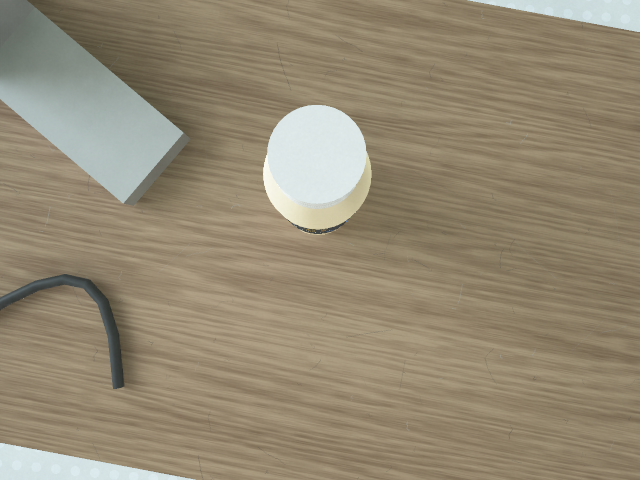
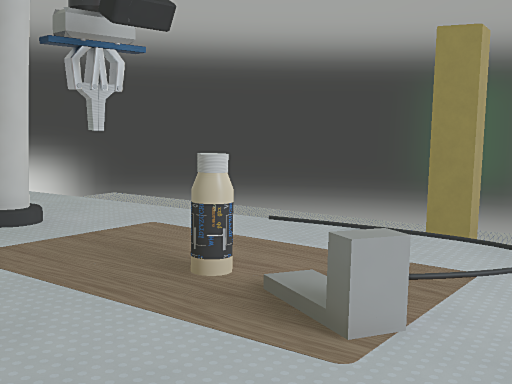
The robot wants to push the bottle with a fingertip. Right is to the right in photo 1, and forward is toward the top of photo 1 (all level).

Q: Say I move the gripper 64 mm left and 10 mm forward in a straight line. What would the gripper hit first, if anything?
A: Nothing
